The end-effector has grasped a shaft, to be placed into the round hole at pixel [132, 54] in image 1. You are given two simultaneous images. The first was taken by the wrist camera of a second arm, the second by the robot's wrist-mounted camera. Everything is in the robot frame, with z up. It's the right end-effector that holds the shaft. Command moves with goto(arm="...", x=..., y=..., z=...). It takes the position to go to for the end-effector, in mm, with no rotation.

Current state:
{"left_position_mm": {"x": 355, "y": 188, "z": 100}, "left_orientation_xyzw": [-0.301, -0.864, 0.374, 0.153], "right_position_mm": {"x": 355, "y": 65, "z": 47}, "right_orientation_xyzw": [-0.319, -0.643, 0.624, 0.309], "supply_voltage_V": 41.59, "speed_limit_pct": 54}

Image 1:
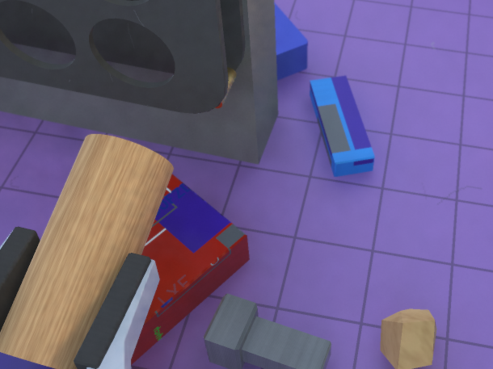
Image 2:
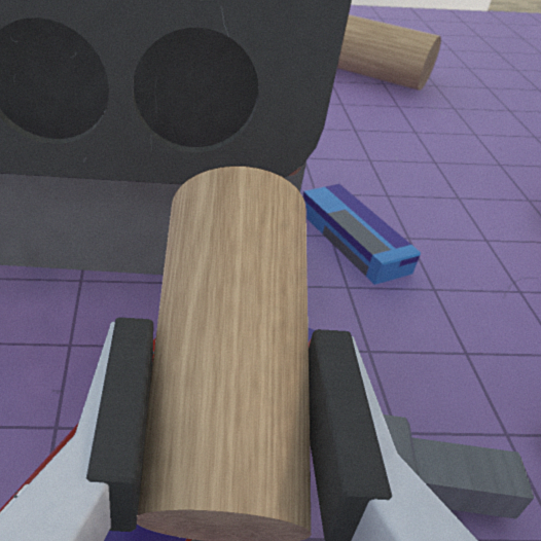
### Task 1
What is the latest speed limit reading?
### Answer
54%

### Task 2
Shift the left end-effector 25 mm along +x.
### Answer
goto(arm="left", x=380, y=188, z=100)
